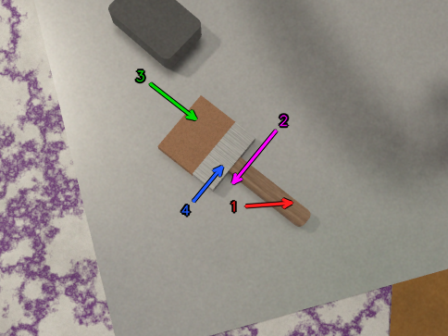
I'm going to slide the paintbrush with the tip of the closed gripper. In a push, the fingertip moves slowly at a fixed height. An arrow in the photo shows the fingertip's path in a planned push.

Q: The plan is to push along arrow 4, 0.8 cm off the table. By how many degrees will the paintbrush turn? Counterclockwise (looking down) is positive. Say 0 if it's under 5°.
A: 0
